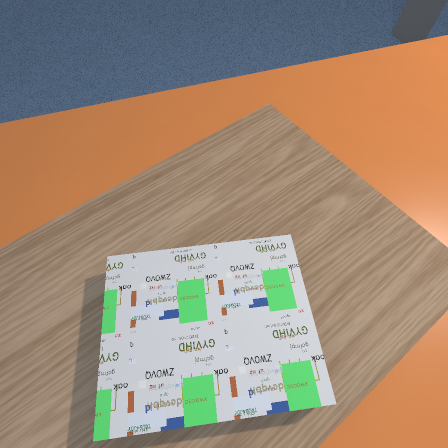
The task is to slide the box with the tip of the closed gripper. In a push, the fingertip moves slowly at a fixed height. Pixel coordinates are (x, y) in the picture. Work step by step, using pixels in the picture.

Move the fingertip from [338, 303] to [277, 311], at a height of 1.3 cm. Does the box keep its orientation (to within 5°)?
Center of mass: [208, 324]
Looking along the push, its line passes 0.2 cm right of the center of mass.
That leaves almost no lever to turn it.
Answer: Yes
